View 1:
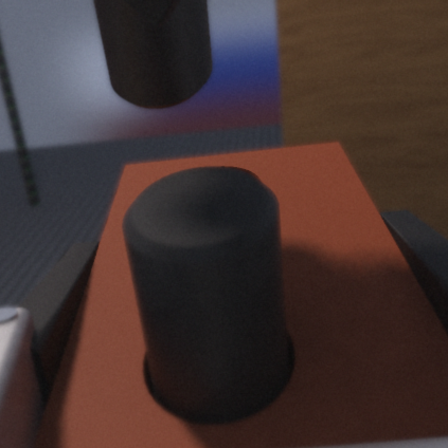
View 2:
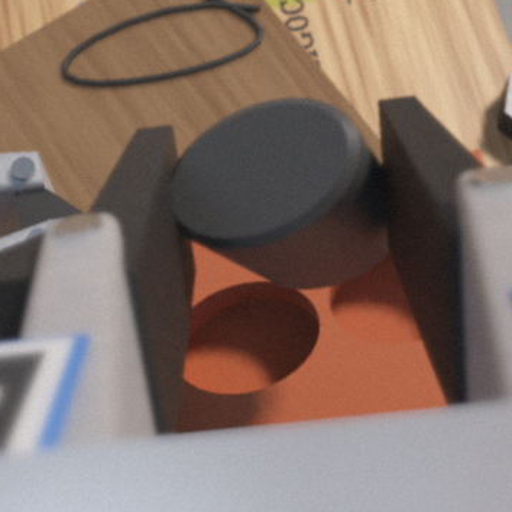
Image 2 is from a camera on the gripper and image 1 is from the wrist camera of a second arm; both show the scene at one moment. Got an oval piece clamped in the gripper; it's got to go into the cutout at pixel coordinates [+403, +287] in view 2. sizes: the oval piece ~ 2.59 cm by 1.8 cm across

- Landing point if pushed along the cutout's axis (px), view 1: (181, 213)
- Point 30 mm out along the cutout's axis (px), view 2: (414, 238)
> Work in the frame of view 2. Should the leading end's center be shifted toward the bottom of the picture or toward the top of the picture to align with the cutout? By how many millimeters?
Down, 3.1 mm
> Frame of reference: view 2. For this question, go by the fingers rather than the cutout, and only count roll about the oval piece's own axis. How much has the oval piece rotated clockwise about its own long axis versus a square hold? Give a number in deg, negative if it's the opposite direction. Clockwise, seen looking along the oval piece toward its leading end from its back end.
-12
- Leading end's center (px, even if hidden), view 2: (327, 230)
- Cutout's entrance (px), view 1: (214, 188)
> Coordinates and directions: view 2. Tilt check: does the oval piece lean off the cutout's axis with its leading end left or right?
Right
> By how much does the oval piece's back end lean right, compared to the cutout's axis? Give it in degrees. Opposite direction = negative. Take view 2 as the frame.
-13
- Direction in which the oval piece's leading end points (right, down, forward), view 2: [0.34, 0.23, 0.91]
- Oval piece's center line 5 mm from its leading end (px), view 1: (157, 47)
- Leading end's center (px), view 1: (162, 76)
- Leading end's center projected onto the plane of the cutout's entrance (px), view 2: (330, 273)
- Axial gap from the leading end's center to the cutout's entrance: 25.9 mm
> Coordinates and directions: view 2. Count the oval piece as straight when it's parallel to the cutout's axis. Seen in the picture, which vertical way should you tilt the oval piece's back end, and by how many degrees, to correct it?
Up, 5°
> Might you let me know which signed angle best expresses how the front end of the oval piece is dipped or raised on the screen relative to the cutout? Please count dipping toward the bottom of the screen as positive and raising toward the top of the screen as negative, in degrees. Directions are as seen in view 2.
-5°
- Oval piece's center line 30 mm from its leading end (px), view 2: (269, 181)
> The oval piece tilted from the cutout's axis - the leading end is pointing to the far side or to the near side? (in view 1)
Far side
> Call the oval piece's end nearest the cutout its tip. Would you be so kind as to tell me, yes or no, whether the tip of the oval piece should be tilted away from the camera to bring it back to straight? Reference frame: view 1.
No
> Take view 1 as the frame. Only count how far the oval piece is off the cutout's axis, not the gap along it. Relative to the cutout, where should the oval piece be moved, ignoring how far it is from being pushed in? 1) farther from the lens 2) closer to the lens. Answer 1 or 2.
1
